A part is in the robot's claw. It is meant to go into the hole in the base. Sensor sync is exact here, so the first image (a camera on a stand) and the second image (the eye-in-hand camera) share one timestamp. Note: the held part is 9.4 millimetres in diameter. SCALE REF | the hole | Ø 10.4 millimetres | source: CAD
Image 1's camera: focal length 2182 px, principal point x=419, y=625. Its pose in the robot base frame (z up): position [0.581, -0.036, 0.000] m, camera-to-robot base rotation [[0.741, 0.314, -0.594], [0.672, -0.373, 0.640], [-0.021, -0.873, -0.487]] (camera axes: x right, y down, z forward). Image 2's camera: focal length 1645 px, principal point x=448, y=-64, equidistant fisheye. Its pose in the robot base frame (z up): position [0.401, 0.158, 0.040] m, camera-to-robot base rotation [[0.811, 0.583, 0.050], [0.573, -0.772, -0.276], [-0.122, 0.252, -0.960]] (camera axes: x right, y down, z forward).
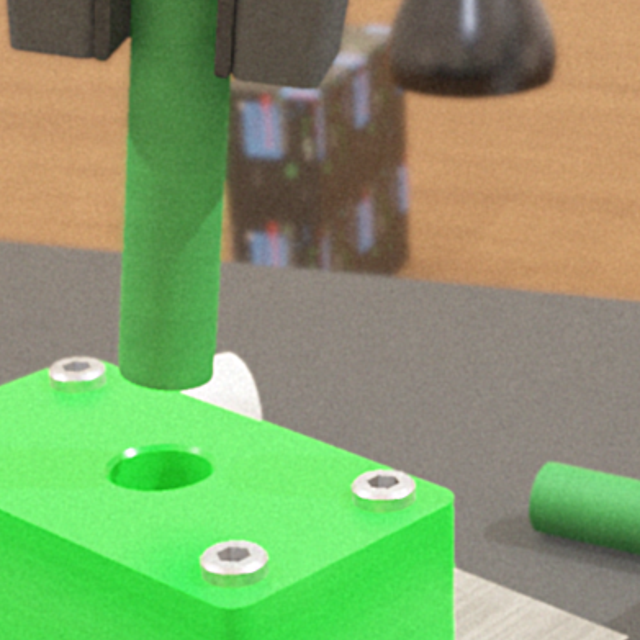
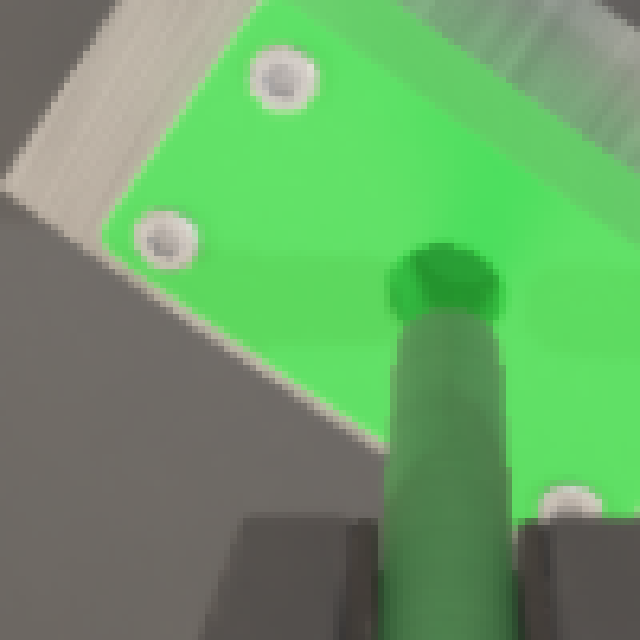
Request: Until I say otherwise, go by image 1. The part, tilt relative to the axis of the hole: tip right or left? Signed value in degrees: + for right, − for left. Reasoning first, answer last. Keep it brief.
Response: Tip at x=166, y=372
30 mm back along its center line: x=180, y=69
If it were straight, that would be at x=140, y=66
The difference has a component of 39.2 px right
At about 11.02 px/mm, that's 39.2 / 11.02 = 3.6 mm
Its back end leans asin(3.6 / 30) = 7° that way, so its tip points left
Final answer: -7
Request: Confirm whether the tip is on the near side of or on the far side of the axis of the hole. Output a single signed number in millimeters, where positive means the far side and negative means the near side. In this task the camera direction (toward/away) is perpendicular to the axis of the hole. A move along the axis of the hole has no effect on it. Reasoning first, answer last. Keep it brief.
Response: Image 1: tip at x=166, y=372, hole at x=160, y=467
Image 2: tip at x=447, y=357, hole at x=445, y=297
Let g be the gap along the axis, d the offset away from image 1's camera, and s the offset to the right in image 1
s ≈ 1.4 mm
In image 1 it looks 9.2 mm out along the axis: 0.91 g + 0.42 d = 9.2
In image 2 it looks 4.9 mm out along the axis: 0.47 g - 0.78 d - 0.42 s = 4.9
Solving: g = 10.5 mm, d = -0.7 mm
Final answer: -0.7
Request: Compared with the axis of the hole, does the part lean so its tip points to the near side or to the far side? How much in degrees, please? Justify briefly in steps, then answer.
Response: If it were straight, the part would be seen about 68° from end-on
It's seen about 66° from end-on
Its back end leans 68 - 66 = 2° to the near side, so its tip points to the far side
Final answer: 2° to the far side
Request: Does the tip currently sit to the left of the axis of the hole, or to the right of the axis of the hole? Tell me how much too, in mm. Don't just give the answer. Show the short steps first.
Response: Tip at x=166, y=372, hole at x=160, y=467
Gap along the axis ≈ 10.5 mm
Pushed straight in, it lands at x=174, y=469
Its miss has a component of 13.8 px right
Scale that way ≈ 10.02 px/mm
Offset = 13.8 / 10.02 = 1.4 mm
Final answer: 1.4 mm right
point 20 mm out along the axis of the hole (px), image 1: x=143, y=277
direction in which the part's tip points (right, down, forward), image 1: [-0.10, 0.86, 0.50]
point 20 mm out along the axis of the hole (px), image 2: x=414, y=411
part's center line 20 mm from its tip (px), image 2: x=447, y=489
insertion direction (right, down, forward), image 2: [0.12, -0.25, 0.96]
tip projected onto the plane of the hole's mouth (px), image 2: x=462, y=301
